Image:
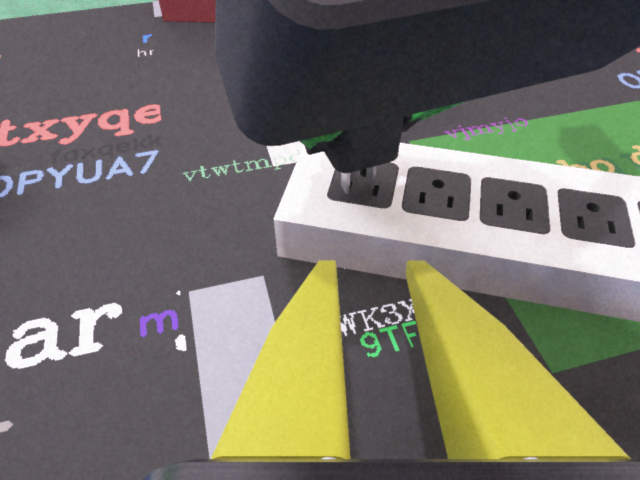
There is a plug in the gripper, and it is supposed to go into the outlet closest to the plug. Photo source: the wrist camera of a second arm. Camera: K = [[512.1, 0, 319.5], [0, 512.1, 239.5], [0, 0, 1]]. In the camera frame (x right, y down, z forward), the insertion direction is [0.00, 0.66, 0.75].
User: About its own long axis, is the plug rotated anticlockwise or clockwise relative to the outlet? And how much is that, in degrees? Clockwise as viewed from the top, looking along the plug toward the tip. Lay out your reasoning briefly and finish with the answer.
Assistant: Across its tip, its midline runs from [339, 183] to [367, 175]
Matched to the outlet, that would run from [338, 177] to [368, 181]
So it's rolled about 34° anticlockwise
=> Anticlockwise, 34 deg

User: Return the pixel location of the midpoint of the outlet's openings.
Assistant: [363, 181]

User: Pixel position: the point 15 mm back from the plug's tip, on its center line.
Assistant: [354, 154]

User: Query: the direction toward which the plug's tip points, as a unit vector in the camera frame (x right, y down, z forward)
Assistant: [0.00, 0.66, 0.75]

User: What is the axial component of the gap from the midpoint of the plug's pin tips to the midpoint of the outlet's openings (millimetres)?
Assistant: 1.4 mm

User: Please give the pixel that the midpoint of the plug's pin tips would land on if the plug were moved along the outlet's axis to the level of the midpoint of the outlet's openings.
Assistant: [353, 181]

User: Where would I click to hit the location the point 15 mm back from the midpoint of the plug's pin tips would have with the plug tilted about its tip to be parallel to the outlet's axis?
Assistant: [354, 154]
